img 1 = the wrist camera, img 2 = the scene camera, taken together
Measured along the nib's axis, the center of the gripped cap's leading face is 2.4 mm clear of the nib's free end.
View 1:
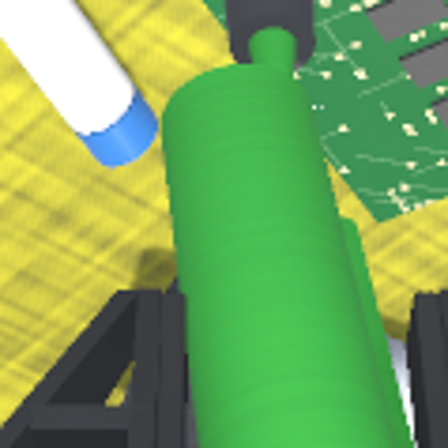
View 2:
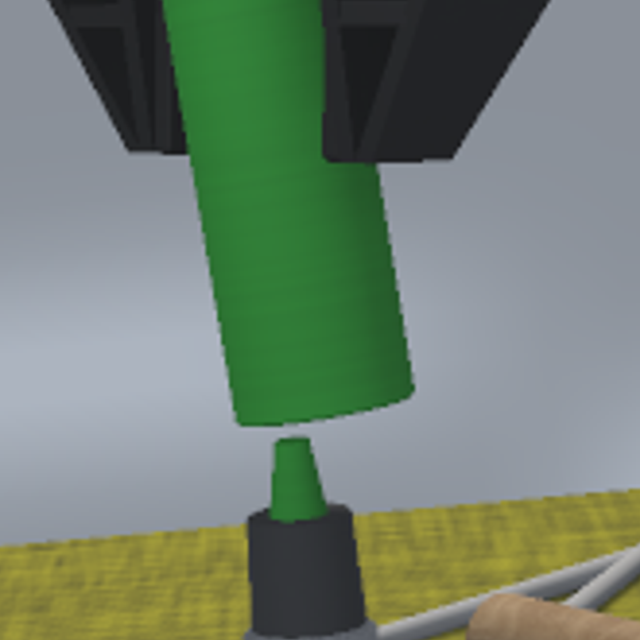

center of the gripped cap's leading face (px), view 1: (236, 117)
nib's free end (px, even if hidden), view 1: (276, 91)
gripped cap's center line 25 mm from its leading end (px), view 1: (286, 387)
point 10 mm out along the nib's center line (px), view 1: (283, 185)
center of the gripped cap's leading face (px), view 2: (325, 410)
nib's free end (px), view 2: (291, 440)
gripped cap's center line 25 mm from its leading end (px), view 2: (266, 61)
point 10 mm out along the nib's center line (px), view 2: (279, 303)
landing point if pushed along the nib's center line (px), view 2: (328, 442)
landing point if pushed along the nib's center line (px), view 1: (235, 95)
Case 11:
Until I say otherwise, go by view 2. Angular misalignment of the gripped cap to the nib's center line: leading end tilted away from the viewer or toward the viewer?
toward
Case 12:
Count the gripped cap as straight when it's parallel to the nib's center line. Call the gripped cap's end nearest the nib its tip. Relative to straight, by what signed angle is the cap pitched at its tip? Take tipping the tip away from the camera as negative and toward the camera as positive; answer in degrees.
+4°
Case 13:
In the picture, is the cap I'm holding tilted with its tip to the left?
No
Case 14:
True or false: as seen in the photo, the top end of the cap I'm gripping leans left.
True
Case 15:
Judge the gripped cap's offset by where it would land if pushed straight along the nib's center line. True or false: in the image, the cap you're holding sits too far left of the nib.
False
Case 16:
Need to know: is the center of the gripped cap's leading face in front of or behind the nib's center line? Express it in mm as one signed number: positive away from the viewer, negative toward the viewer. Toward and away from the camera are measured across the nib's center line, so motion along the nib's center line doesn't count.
-2.4
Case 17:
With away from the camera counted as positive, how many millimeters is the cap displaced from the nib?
-2.4 mm
